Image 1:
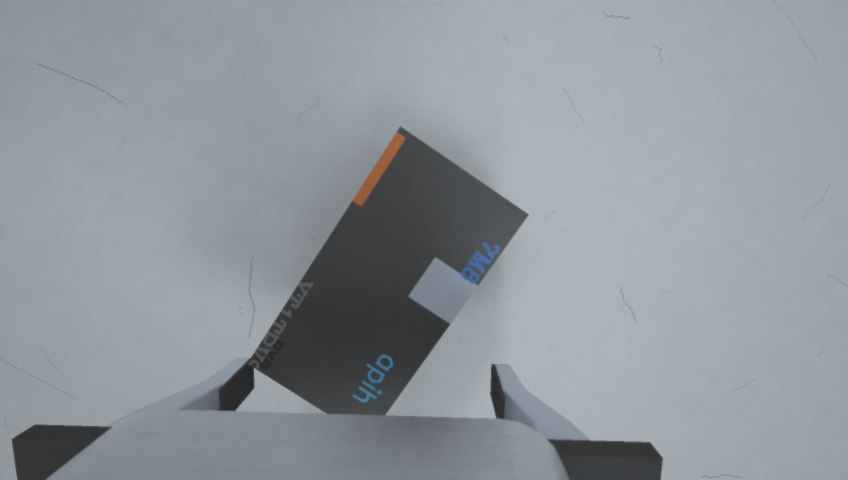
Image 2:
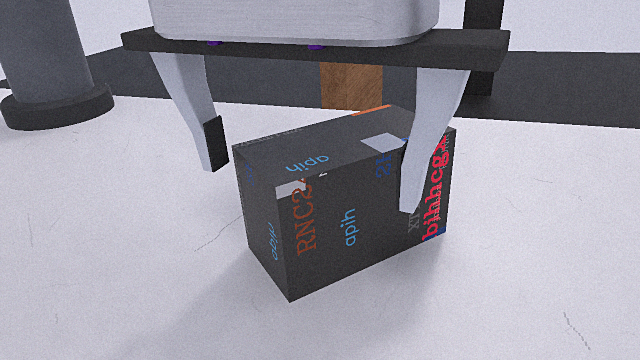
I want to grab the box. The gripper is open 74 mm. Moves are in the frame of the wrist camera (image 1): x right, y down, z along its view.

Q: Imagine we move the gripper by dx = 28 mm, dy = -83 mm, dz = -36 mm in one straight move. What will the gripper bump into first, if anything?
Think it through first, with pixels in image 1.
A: Path of the gripper's tip: [371, 375] to [474, 64]
Height above the table: 44 mm to 67 mm
After 4 mm, a finger hits the box at [247, 363].
Answer: The box
